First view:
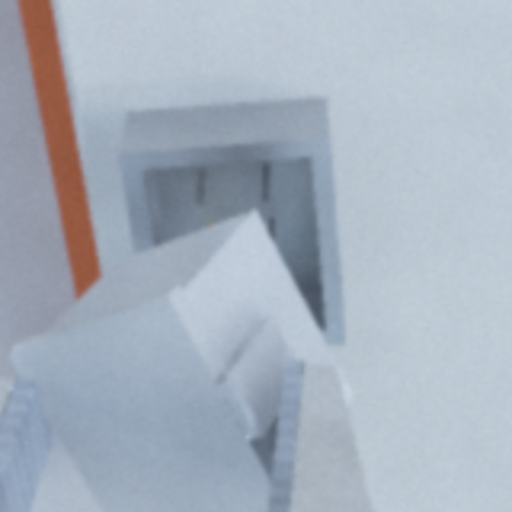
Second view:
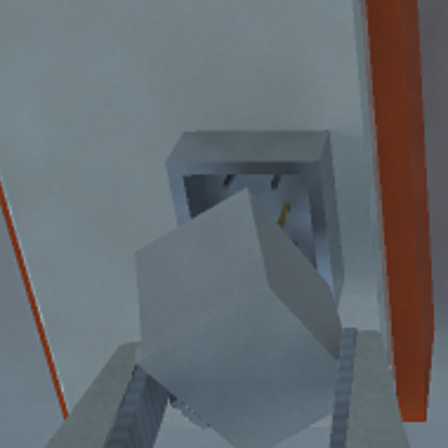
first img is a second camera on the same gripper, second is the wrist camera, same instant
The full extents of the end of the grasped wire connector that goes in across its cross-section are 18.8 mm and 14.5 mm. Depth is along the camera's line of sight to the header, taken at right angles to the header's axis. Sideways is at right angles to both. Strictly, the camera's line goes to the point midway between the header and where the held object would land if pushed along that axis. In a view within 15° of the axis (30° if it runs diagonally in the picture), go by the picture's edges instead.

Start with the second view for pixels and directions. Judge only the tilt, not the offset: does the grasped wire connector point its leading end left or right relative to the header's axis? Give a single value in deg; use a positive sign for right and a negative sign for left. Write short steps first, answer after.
Leading end at x=236, y=268
10 mm back along its center line: x=248, y=326
If it were straight, that would be at x=216, y=320
The difference has a component of 32.2 px right
At about 9.29 px/mm, that's 32.2 / 9.29 = 3.5 mm
Its back end leans asin(3.5 / 10) = 20° that way, so its leading end points left
Final answer: -20
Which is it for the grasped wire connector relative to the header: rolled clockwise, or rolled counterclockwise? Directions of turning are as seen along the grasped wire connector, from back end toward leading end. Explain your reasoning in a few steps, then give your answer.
Across its leading end, its midline runs from x=183, y=298 to x=290, y=237
Matched to the header, that would run from x=173, y=281 to x=298, y=255
So it's rolled about 24° counterclockwise
Final answer: Counterclockwise
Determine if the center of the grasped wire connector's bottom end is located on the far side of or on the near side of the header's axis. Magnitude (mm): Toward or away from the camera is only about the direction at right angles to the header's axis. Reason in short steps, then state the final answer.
The second view: leading end at x=236, y=268, header at x=254, y=241
The first view: leading end at x=236, y=326, header at x=238, y=253
Let g be the gap along the axis, d the offset away from the second view's camera, and s the offset to the right in the second view
s ≈ -0.8 mm
In the second view it looks 3.6 mm out along the axis: 0.58 g + 0.81 d = 3.6
In the first view it looks 6.4 mm out along the axis: 0.54 g - 0.8 d - 0.24 s = 6.4
Solving: g = 8.8 mm, d = -1.8 mm
Final answer: Near side, 1.8 mm
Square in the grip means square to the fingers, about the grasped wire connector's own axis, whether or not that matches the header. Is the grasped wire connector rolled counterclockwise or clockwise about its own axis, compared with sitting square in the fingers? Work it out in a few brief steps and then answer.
Across its leading end, its midline runs from x=183, y=298 to x=290, y=237
Square in the fingers, that would run from x=173, y=281 to x=298, y=254
So it's rolled about 24° counterclockwise
Final answer: Counterclockwise
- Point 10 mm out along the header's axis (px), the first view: x=234, y=316
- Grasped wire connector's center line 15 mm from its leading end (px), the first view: x=167, y=416
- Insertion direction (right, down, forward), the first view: [-0.12, -0.48, 0.87]
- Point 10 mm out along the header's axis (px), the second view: x=236, y=288
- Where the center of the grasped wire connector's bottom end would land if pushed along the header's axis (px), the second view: x=252, y=228
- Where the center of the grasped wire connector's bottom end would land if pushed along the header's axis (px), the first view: x=239, y=271
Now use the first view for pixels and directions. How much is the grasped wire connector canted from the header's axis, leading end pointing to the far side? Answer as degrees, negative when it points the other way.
5
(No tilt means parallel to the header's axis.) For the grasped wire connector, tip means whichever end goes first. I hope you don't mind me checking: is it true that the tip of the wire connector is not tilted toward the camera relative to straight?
Yes
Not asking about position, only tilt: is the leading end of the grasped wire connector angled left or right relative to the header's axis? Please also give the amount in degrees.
Right, 20°
